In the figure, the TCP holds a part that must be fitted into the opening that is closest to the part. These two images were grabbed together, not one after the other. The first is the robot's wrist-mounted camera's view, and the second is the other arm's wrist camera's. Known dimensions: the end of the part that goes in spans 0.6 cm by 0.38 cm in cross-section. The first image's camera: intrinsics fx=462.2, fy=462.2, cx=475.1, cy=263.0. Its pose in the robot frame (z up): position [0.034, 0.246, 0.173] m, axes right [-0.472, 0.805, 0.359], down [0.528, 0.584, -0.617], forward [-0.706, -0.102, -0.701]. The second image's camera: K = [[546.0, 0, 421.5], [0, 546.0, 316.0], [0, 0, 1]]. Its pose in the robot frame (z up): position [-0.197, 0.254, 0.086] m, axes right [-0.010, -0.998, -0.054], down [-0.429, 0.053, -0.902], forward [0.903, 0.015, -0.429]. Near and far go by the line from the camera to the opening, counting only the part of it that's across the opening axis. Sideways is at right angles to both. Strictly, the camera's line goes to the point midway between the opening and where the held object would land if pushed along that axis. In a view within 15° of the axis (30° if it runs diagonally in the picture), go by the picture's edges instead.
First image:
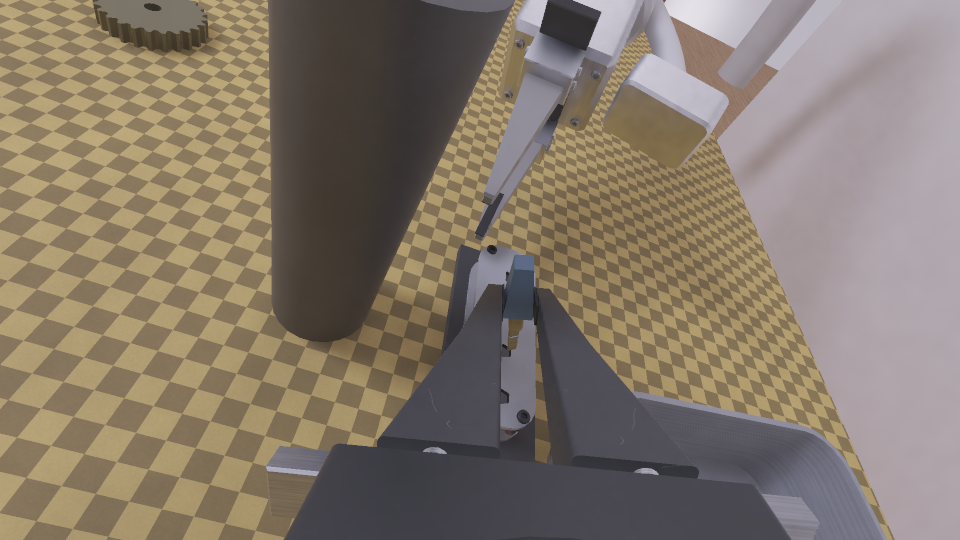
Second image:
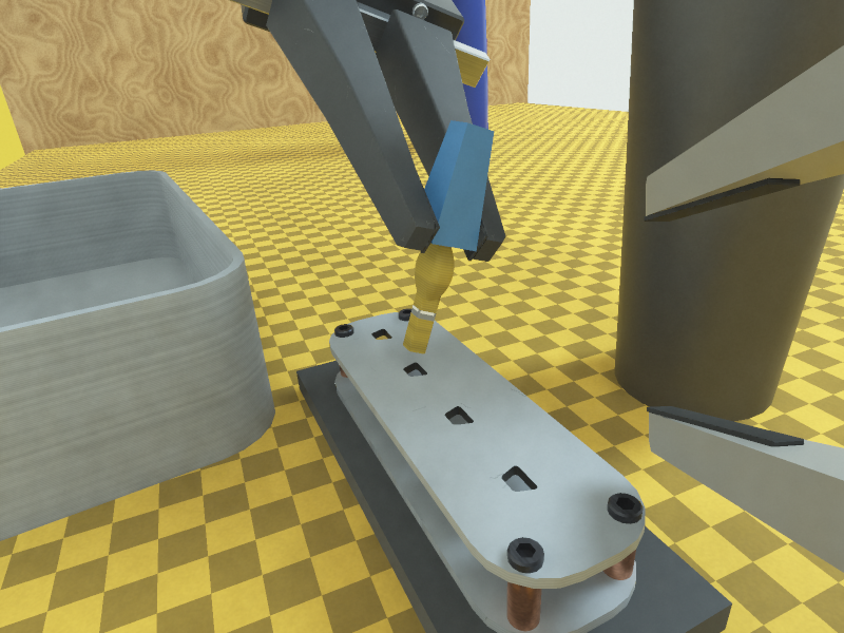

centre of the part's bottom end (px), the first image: (511, 344)
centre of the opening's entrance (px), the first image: (506, 351)
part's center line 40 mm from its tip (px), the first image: (521, 280)
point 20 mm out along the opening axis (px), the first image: (527, 326)
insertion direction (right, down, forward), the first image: [-0.36, 0.62, 0.70]
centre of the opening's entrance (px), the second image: (414, 370)
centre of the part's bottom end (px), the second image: (412, 348)
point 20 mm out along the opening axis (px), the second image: (408, 290)
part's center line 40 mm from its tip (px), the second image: (460, 171)
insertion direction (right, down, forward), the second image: [0.05, 0.90, 0.43]
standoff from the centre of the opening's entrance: 6 mm
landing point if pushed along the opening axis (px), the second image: (414, 370)
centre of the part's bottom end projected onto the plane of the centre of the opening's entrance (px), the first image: (506, 351)
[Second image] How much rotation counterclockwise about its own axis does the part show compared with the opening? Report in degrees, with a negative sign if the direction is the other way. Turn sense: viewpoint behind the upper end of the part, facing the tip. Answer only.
1
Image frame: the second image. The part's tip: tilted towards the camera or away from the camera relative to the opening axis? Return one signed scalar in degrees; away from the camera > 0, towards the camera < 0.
-8
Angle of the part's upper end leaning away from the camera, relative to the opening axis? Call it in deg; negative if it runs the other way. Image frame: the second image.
8
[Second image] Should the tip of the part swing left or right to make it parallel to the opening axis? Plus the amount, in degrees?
right, 18 degrees
